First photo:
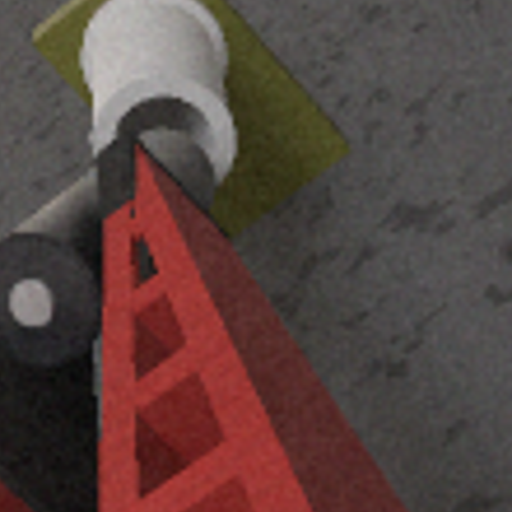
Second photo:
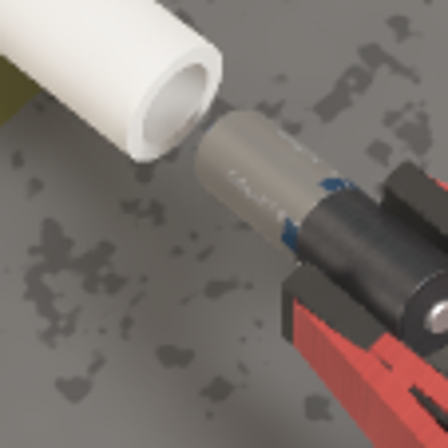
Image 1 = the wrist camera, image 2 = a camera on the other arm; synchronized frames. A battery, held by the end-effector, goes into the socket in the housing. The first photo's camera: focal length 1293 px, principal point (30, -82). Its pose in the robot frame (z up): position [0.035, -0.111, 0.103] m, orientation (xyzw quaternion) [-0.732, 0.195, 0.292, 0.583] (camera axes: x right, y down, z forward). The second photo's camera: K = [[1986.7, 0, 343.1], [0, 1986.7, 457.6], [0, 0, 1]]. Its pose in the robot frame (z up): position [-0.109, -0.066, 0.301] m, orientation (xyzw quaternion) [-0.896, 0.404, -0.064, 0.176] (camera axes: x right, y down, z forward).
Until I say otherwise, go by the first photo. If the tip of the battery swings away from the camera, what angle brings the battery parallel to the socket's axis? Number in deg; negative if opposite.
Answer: -12
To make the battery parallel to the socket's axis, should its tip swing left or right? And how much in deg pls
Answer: 17° left
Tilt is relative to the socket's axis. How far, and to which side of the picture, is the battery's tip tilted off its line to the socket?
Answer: 17° to the right
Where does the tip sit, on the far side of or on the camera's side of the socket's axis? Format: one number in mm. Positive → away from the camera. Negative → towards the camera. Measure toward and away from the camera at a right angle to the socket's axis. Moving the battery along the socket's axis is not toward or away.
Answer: 0
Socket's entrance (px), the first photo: (163, 142)
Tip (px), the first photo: (166, 178)
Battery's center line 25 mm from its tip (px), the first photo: (110, 231)
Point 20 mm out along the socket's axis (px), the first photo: (170, 204)
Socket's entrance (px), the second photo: (175, 104)
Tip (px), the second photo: (232, 149)
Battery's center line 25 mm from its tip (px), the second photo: (330, 227)
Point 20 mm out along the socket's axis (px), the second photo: (270, 178)
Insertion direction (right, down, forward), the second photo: [-0.75, -0.61, 0.26]
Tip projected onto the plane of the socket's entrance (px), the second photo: (174, 104)
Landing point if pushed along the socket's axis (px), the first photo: (162, 142)
